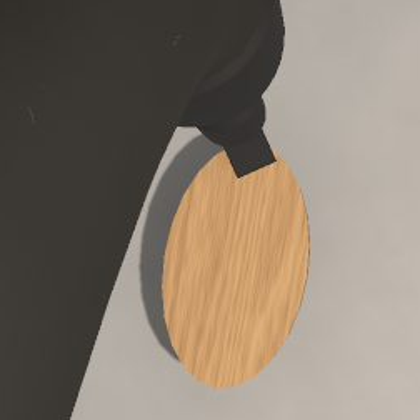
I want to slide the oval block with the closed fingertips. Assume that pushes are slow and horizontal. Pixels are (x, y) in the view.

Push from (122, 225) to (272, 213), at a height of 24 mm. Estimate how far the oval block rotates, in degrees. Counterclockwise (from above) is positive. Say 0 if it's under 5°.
-44
